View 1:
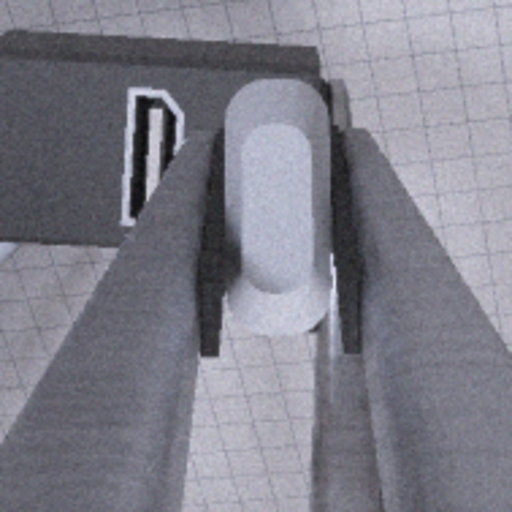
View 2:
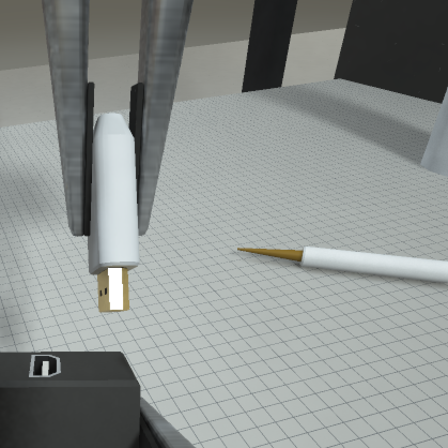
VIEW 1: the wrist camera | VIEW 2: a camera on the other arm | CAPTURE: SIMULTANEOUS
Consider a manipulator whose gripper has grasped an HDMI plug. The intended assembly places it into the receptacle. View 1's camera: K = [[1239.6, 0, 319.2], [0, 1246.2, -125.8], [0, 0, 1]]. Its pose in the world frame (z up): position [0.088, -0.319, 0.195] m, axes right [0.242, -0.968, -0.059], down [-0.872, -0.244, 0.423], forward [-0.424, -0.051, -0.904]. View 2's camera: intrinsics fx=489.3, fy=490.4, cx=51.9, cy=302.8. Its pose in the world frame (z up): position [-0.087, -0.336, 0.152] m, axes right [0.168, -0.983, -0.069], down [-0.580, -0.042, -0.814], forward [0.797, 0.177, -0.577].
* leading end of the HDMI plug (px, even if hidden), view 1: (282, 190)
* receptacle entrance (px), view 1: (153, 157)
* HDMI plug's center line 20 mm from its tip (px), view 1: (280, 197)
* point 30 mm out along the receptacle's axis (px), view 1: (122, 233)
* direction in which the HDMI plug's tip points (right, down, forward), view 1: [-0.02, 0.22, 0.98]
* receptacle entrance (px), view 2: (45, 365)
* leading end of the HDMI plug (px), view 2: (114, 311)
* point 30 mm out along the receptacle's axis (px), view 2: (44, 229)
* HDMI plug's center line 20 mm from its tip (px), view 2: (110, 220)
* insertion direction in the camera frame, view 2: [0.00, 0.98, 0.18]
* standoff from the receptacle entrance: 12.1 mm
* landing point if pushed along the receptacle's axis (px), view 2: (113, 364)
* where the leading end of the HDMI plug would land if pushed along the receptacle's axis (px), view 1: (281, 163)
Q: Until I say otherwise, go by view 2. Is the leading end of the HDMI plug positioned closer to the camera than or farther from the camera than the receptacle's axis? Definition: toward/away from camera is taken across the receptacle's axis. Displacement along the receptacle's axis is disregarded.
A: farther
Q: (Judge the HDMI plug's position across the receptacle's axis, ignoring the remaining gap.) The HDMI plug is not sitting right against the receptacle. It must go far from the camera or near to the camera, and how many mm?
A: Near to the camera, by 1.0 mm.
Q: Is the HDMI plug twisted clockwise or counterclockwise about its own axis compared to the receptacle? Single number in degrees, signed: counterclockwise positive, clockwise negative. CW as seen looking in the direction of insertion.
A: 4
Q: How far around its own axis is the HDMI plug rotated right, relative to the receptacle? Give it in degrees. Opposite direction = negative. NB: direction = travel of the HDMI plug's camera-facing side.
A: 4
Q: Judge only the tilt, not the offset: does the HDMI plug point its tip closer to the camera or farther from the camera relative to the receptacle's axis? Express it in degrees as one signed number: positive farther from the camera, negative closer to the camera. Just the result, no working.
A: -13
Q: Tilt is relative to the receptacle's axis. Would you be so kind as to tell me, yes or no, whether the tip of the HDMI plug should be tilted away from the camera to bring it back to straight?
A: Yes
